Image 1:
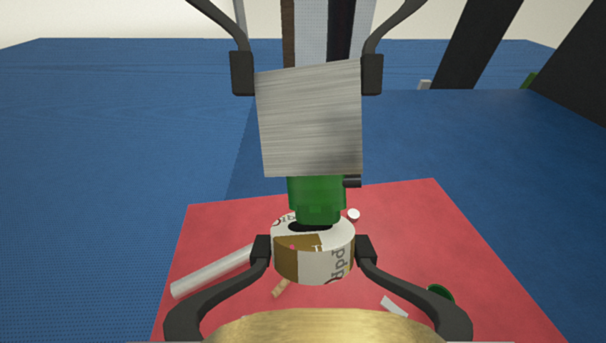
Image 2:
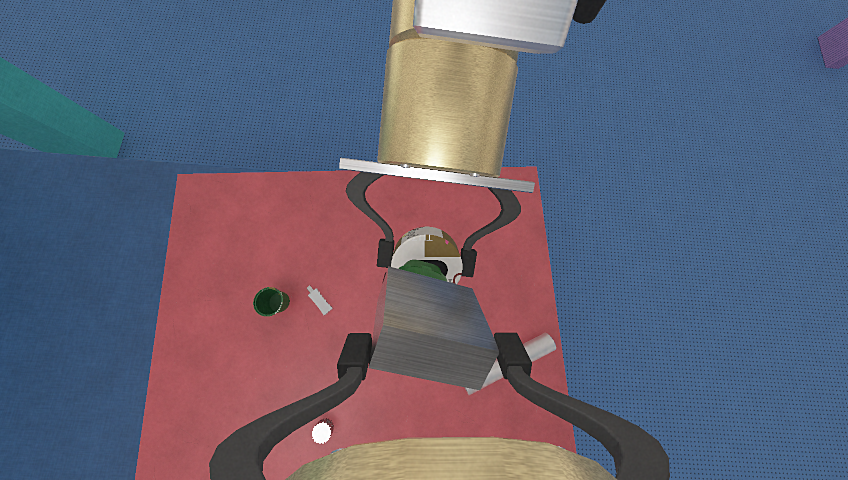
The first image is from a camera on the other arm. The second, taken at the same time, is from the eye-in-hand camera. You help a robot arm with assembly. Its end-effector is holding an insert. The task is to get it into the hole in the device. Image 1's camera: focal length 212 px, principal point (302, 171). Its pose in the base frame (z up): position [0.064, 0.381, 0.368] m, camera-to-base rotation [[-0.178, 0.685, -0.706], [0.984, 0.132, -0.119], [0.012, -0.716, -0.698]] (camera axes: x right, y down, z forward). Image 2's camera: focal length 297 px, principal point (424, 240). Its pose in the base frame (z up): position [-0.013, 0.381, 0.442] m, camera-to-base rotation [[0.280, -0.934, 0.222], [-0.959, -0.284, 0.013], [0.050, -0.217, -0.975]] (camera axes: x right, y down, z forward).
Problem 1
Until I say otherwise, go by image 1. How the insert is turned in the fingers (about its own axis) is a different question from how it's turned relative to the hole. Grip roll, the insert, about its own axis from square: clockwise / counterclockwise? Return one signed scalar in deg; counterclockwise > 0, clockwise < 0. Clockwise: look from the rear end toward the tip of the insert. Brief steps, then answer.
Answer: Across its tip, its midline runs from (297, 219) to (339, 219)
Square in the fingers, that would run from (296, 222) to (338, 217)
So it's rolled about 18° clockwise
Final answer: -18

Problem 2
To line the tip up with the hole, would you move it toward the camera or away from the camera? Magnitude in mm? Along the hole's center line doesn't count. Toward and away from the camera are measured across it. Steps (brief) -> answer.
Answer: Image 1: tip at (317, 219), hole at (310, 225)
Image 2: tip at (421, 271), hole at (428, 270)
Let g be the gap along the axis, d the offset away from image 1's camera, and s the offset to the right in image 1
s ≈ 3.7 mm
In image 1 it looks 2.6 mm out along the axis: 0.89 g + 0.45 d - 0.01 s = 2.6
In image 2 it looks 0.2 mm out along the axis: 0.42 g + 0.88 d - 0.21 s = 0.2
Solving: g = 3.2 mm, d = -0.4 mm
Final answer: away, 0.4 mm

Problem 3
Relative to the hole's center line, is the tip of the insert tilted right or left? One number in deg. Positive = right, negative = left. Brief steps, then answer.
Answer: Tip at (317, 219)
50 mm back along its center line: (310, 111)
If it were straight, that would be at (318, 110)
The difference has a component of 7.5 px left
At about 2.34 px/mm, that's 7.5 / 2.34 = 3.2 mm
Its rear end leans asin(3.2 / 50) = 4° that way, so its tip points right
Final answer: 4

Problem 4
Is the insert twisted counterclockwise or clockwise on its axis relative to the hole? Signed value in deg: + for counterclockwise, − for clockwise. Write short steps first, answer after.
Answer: Across its tip, its midline runs from (297, 219) to (339, 219)
Matched to the hole, that would run from (296, 222) to (338, 217)
So it's rolled about 18° clockwise
Final answer: -18

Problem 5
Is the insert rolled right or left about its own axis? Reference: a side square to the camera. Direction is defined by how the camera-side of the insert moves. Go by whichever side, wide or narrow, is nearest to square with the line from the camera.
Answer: left
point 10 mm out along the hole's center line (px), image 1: (310, 205)
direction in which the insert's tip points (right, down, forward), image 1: [0.08, 0.98, 0.19]
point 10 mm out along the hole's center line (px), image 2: (428, 278)
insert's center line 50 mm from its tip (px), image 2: (430, 329)
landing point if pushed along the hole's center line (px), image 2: (421, 268)
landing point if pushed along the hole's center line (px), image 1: (317, 225)

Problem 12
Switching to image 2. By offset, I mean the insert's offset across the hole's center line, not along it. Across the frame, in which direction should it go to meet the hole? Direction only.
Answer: right

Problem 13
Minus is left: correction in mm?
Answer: 3.5 mm

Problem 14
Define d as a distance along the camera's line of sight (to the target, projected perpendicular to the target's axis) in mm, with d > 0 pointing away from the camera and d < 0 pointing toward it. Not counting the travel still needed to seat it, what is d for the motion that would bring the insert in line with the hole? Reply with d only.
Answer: 1.1

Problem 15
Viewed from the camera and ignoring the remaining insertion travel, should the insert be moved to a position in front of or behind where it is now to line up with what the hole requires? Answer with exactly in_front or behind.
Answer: behind
